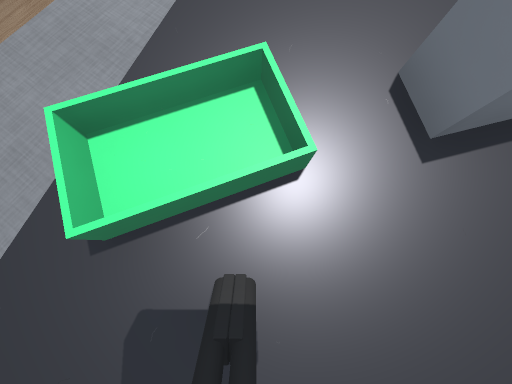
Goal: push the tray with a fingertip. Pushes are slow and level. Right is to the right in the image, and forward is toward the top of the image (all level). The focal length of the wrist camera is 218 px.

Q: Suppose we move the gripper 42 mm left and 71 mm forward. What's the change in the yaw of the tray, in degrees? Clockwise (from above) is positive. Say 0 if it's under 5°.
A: 20

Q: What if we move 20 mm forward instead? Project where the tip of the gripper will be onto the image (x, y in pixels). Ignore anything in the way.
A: [236, 248]

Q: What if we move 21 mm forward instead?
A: [236, 246]
